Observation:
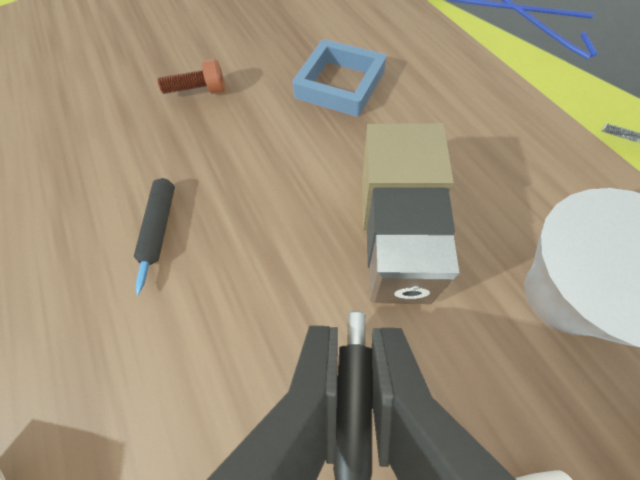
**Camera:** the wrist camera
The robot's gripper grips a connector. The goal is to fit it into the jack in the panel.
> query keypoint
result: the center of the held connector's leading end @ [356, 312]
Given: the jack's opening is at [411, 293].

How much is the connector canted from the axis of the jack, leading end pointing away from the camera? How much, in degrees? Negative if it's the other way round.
1

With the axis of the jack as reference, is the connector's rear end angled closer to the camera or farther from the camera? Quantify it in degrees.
Closer, 1°

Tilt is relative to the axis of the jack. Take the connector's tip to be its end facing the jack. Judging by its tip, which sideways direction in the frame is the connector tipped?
Right

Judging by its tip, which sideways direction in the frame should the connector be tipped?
Left

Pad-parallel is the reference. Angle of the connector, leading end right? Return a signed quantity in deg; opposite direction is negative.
2

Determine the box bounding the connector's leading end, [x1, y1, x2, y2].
[350, 310, 363, 313]

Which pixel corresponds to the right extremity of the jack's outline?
[422, 293]

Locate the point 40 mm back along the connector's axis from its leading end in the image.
[352, 464]

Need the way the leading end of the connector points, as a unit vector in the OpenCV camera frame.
[0.08, -0.89, 0.45]

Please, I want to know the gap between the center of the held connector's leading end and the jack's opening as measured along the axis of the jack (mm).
6 mm

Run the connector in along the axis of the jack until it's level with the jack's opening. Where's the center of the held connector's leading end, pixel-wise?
[356, 293]
